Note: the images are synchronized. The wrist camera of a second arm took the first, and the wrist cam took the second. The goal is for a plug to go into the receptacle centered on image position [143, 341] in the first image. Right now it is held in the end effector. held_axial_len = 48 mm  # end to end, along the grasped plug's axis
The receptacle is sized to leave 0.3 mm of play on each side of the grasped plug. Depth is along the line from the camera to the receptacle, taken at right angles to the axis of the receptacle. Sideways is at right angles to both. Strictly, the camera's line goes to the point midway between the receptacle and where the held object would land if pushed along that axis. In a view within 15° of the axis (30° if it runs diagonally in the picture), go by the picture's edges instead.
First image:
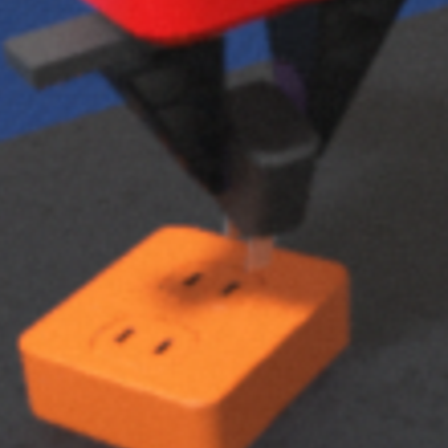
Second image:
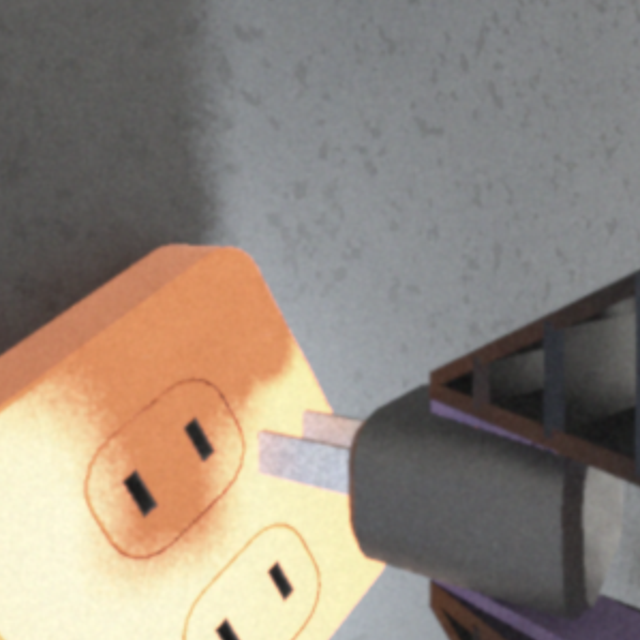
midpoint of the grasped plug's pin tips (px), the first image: (246, 251)
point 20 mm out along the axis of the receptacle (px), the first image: (136, 276)
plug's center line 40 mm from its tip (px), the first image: (262, 139)
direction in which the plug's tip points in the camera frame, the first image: [0.03, 0.59, 0.81]
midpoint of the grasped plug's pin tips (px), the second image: (282, 439)
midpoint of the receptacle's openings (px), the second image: (256, 609)
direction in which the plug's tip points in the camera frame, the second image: [-0.83, 0.03, 0.56]
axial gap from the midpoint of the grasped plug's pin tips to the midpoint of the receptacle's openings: 14.4 mm
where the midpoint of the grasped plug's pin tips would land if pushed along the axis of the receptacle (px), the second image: (233, 419)
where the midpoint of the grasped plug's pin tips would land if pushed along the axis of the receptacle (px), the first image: (248, 297)
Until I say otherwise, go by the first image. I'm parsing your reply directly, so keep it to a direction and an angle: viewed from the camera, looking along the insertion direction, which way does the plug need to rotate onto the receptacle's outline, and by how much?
counterclockwise 30°
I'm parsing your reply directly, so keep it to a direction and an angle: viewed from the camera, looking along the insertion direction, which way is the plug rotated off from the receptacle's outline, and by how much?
clockwise 30°
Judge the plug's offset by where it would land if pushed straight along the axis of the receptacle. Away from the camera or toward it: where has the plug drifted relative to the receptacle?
Away from it
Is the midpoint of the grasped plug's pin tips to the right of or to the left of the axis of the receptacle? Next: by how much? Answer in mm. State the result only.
right, 29.4 mm
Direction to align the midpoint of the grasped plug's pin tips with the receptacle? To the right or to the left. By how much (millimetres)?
left, 29.4 mm
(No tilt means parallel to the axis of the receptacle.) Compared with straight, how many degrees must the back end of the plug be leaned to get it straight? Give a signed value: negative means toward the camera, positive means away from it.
+19°
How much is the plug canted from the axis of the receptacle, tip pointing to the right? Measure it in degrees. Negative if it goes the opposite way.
-7
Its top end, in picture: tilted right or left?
right
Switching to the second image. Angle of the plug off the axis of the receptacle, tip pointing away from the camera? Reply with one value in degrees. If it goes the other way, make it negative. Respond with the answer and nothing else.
-17
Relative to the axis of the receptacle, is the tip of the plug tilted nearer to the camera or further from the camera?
nearer
